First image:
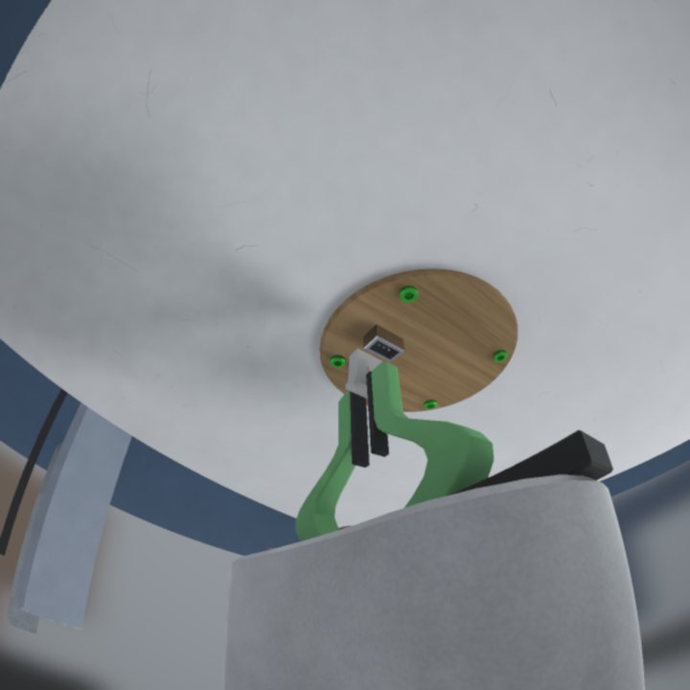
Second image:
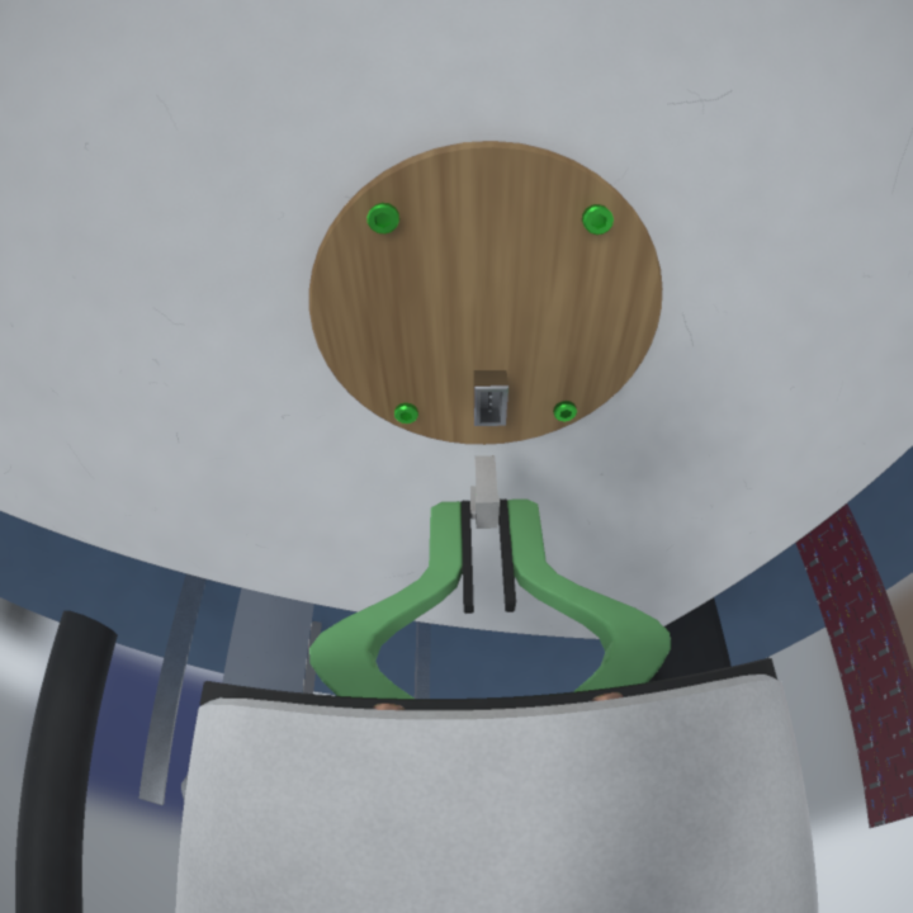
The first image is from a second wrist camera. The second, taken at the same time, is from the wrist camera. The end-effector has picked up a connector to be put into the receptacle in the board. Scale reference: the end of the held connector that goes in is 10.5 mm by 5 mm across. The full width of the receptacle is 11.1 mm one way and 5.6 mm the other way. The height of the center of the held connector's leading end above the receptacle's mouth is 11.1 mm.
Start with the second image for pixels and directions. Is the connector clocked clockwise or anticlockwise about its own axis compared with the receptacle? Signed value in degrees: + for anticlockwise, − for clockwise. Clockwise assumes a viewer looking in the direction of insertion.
1

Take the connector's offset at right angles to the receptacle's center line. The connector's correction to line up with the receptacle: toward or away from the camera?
Toward

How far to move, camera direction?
10.6 mm toward the camera.
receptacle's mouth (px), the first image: (384, 350)
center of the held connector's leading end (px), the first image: (365, 358)
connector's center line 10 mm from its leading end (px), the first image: (365, 380)
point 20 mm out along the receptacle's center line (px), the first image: (387, 392)
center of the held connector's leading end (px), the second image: (484, 467)
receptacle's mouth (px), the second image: (490, 407)
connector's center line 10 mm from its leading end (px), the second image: (486, 499)
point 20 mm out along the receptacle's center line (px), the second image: (495, 467)
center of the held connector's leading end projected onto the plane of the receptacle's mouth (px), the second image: (482, 436)
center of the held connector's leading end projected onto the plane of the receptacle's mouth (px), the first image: (365, 335)
